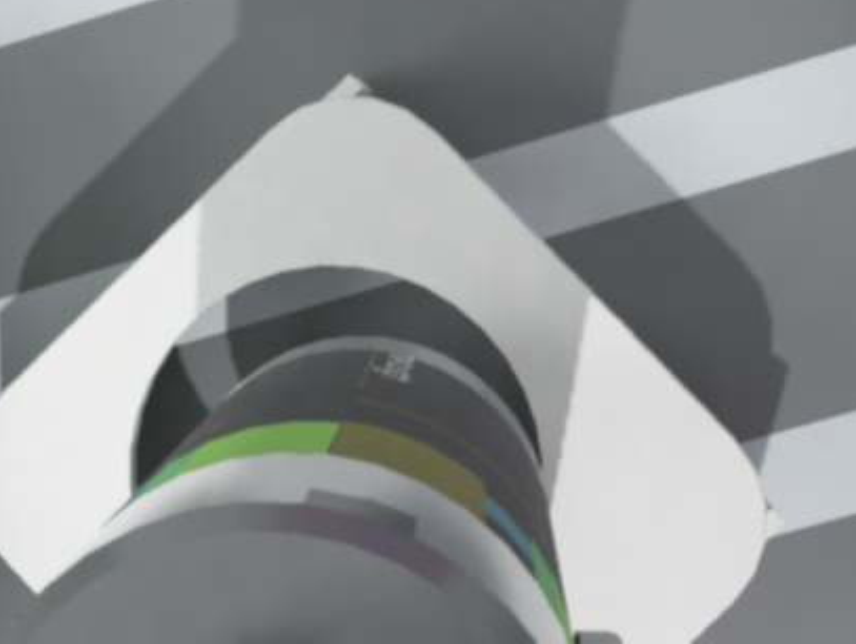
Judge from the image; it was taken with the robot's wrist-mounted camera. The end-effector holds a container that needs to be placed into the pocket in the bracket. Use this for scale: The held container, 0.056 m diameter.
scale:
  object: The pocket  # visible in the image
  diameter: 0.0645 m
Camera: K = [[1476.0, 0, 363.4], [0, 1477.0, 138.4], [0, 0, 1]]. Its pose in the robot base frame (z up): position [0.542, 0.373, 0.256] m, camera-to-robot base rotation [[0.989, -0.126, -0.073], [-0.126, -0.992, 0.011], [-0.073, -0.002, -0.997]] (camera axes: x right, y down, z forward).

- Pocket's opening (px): (333, 473)
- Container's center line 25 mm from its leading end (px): (350, 563)
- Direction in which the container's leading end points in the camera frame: [0.08, 0.00, 1.00]
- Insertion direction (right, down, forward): [0.07, 0.00, 1.00]
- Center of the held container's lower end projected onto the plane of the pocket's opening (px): (365, 513)
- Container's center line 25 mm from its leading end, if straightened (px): (351, 562)
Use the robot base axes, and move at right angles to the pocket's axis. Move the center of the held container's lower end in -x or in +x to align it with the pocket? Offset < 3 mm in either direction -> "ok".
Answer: -x
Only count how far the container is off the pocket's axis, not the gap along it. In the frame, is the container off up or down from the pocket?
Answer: down
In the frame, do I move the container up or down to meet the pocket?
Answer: up
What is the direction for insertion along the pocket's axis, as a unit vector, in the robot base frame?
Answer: [0.00, 0.00, -1.00]
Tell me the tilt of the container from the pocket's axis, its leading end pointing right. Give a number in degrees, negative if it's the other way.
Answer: 0
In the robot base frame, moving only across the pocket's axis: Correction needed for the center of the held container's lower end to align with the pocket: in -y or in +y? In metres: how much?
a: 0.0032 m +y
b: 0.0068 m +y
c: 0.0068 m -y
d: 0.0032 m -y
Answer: b
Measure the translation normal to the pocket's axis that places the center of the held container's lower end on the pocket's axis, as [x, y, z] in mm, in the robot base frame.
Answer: [-4.1, 6.8, 0.0]
